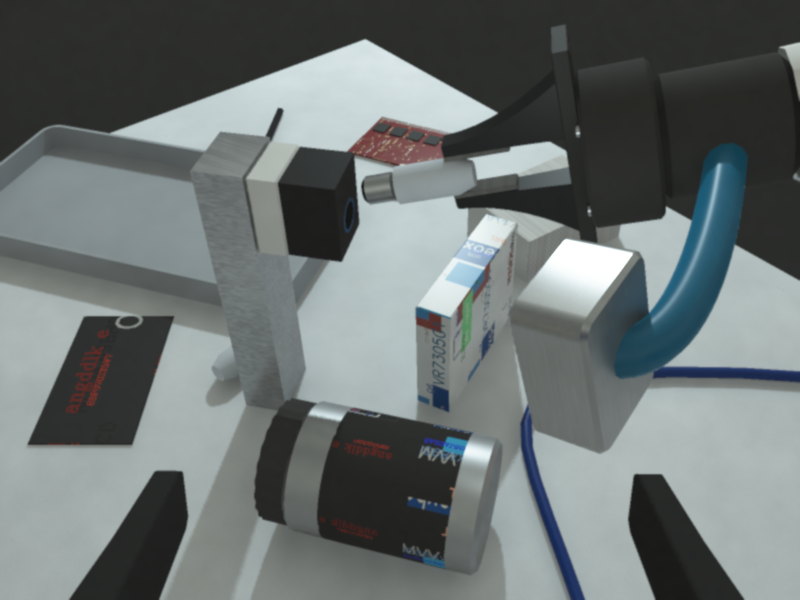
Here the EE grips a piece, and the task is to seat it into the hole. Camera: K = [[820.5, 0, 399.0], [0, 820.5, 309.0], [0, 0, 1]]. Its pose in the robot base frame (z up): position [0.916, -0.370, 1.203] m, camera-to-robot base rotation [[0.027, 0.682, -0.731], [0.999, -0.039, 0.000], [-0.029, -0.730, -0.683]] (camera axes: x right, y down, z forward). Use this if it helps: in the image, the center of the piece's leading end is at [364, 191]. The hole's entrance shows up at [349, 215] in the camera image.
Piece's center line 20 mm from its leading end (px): [412, 183]
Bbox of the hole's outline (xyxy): [345, 201, 353, 229]
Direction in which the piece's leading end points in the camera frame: [-0.96, 0.12, 0.27]
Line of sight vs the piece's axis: 73°
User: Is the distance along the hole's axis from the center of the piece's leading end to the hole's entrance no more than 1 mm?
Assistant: No
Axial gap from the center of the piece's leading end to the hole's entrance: 8.3 mm
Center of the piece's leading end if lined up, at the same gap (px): [368, 217]
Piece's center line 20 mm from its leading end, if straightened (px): [413, 196]
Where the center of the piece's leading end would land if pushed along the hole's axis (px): [344, 188]
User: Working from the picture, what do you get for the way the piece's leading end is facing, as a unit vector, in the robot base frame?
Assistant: [-0.14, -0.96, -0.24]
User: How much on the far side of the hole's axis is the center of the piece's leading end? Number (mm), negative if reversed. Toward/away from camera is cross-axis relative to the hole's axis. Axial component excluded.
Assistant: -11.2
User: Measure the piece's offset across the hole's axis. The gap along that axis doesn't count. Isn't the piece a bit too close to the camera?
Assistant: Yes
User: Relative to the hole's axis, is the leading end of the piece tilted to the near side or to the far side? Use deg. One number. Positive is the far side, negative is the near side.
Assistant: 3
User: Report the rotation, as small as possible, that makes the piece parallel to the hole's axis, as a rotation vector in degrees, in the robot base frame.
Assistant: [-13, 4, -7]
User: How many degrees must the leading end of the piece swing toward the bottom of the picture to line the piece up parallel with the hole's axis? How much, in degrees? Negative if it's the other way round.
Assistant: -15
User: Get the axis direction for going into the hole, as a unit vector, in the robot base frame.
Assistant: [-0.27, -0.96, 0.00]
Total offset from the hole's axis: 15.3 mm
